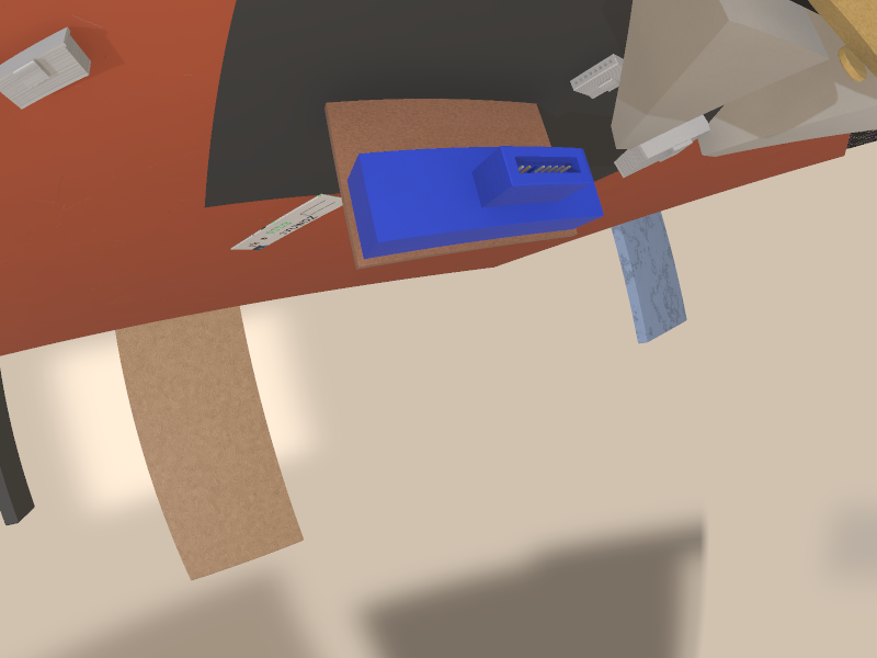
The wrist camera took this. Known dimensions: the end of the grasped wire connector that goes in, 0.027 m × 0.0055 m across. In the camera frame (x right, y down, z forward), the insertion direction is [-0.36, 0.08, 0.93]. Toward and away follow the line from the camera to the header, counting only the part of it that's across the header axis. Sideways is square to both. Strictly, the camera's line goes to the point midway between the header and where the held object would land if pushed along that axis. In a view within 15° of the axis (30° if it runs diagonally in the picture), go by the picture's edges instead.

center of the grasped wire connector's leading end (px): (649, 155)
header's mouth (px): (549, 164)
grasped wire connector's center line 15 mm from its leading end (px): (672, 136)
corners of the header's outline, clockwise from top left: (514, 156), (576, 157), (581, 172), (519, 173)
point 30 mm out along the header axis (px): (608, 125)
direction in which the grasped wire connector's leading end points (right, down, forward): [-0.01, 0.01, 1.00]
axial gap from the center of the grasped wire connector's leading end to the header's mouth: 28.0 mm
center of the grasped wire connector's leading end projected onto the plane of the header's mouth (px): (592, 185)
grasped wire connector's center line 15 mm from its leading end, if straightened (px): (684, 137)
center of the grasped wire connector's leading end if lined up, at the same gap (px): (604, 128)
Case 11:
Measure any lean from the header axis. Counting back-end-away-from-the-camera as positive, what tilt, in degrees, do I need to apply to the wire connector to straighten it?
19 degrees
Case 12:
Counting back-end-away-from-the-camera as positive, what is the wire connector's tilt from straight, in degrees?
-19 degrees
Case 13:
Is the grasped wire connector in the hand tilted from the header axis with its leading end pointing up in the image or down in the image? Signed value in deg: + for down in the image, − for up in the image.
8
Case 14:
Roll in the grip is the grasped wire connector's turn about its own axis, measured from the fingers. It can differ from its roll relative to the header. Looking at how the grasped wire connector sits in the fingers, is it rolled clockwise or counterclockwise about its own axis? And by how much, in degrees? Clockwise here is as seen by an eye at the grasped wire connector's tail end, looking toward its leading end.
counterclockwise, 24°
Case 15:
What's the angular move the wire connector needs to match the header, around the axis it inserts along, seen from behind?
15 degrees clockwise
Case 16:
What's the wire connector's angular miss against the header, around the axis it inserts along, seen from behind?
15 degrees counterclockwise
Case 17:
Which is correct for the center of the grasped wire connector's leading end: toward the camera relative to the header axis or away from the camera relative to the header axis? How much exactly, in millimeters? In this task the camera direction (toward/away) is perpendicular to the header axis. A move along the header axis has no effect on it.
away, 13.4 mm
